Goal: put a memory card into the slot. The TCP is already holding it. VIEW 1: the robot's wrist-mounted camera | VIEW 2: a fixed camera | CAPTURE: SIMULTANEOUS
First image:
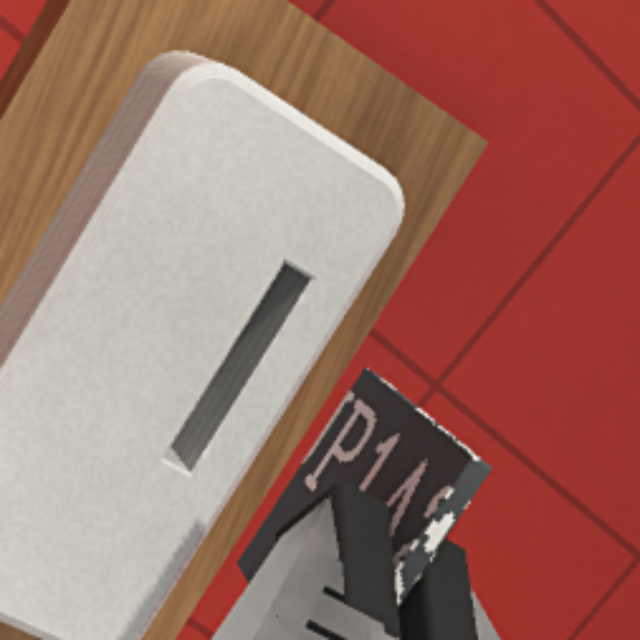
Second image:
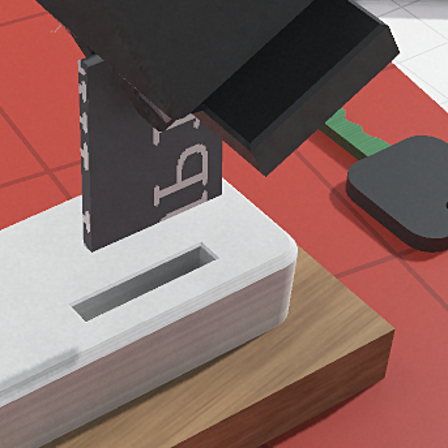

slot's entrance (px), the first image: (238, 370)
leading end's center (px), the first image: (308, 470)
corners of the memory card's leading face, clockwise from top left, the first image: (364, 366), (381, 376), (252, 571), (236, 562)
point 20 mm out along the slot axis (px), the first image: (298, 427)
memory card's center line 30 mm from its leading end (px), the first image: (394, 575)
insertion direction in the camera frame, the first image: [-0.30, -0.31, 0.90]
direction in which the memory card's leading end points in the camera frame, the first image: [-0.20, -0.26, 0.95]
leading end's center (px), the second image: (153, 220)
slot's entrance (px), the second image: (144, 281)
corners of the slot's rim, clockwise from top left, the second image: (71, 305), (200, 244), (216, 257), (85, 320)
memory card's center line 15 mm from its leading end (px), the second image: (153, 136)
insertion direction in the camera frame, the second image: [0.00, 0.82, 0.57]
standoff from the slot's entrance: 18.0 mm
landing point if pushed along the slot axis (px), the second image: (144, 307)
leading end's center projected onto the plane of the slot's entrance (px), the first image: (253, 415)
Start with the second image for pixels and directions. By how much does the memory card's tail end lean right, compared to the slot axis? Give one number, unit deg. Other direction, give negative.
-5
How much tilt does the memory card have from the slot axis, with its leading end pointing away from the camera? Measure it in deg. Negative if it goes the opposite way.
-5
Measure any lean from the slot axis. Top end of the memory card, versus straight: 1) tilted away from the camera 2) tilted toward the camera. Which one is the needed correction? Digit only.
2
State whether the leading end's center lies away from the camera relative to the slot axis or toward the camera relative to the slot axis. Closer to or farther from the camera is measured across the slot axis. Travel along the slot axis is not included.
toward
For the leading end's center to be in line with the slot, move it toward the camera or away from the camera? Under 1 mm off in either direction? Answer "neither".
away
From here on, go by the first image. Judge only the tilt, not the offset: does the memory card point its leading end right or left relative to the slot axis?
right
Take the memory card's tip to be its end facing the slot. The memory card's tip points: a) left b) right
b
